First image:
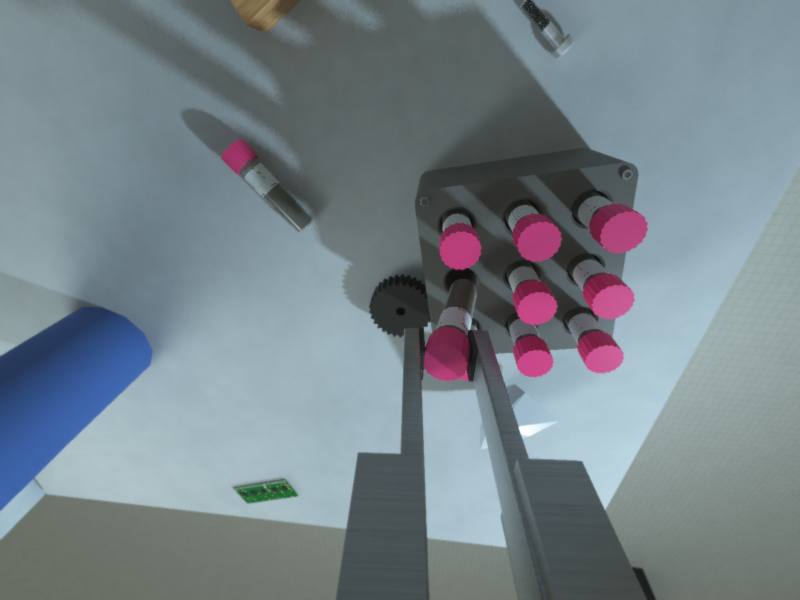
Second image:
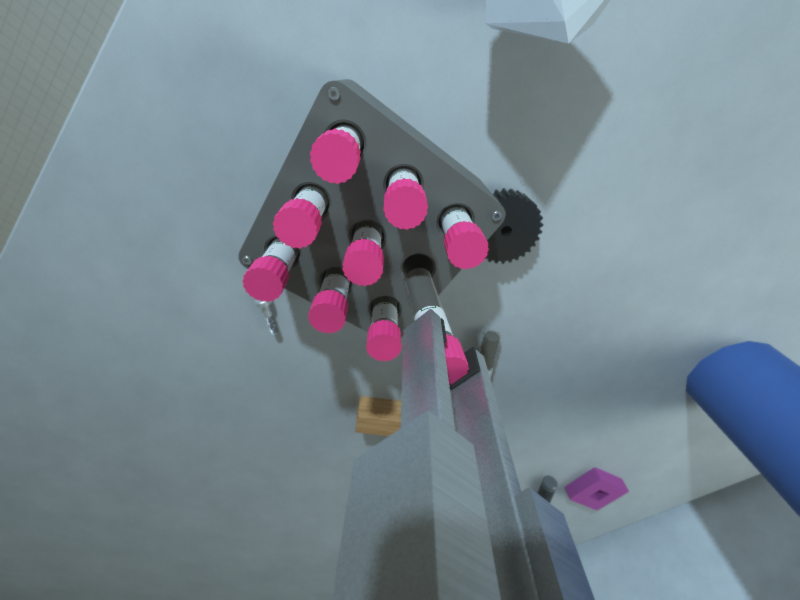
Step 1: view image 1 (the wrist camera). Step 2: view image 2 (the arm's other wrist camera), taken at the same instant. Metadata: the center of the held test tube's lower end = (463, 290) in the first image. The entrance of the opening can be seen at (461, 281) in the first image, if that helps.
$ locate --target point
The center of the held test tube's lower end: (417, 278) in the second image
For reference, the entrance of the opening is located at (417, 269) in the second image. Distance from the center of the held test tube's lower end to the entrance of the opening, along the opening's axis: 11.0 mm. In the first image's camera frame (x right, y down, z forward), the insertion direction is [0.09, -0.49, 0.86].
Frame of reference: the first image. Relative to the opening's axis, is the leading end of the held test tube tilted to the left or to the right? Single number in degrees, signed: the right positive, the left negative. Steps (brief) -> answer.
Leading end at (463, 290)
50 mm back along its center line: (449, 342)
If it were straight, that would be at (471, 345)
The difference has a component of 21.4 px to the left
At about 2.37 px/mm, that's 21.4 / 2.37 = 9.0 mm
Its rear end leans asin(9.0 / 50) = 10° that way, so its leading end points to the right
Answer: 10
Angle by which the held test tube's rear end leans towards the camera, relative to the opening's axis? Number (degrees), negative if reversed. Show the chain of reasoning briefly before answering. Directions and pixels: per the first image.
Leading end at (463, 290)
50 mm back along its center line: (449, 342)
If it were straight, that would be at (471, 345)
The difference has a component of 3.9 px nearer to the camera
At about 1.9 px/mm, that's 3.9 / 1.9 = 2.1 mm
Its rear end leans asin(2.1 / 50) = 2° that way, so its leading end points further from the camera
Answer: 2
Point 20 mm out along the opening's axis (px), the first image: (463, 299)
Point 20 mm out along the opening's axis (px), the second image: (420, 286)
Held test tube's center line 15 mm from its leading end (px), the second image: (422, 295)
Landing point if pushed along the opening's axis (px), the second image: (416, 268)
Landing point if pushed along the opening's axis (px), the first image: (462, 281)
